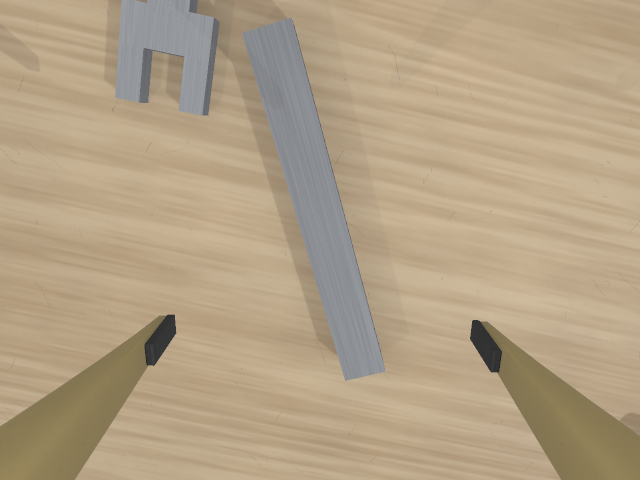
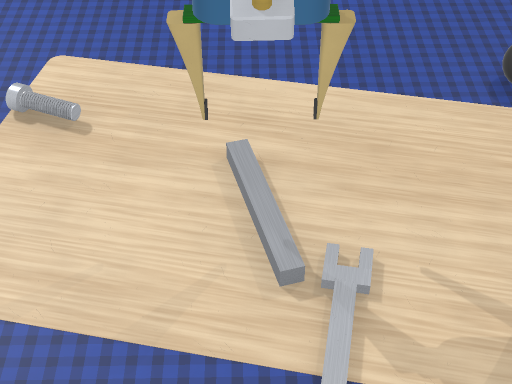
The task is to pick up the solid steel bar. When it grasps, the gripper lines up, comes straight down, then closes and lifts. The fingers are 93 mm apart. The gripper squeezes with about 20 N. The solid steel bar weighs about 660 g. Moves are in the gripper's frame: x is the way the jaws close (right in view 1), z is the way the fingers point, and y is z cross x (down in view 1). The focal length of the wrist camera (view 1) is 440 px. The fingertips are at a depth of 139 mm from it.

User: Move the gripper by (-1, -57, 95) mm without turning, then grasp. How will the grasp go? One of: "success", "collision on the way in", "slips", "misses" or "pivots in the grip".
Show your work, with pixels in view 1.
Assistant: Open fingertips: (228, 126) and (419, 129)
Their height above the table: 11 mm
Way in: clear.
The fingers overlap it by 9 mm from their tips.
Width at the pads: 24 mm
Once gripped, the pads press on it about 10° from head-on.
Weight: about 660 g
Center of mass: (321, 215), 46 mm horizontally from the middle of where it's gripped
That's more twist than the pads can resist.
Answer: pivots in the grip

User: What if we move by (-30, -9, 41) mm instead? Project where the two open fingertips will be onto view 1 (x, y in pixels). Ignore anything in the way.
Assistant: (134, 253) and (366, 257)

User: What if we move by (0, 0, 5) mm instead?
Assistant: (181, 316) and (465, 321)
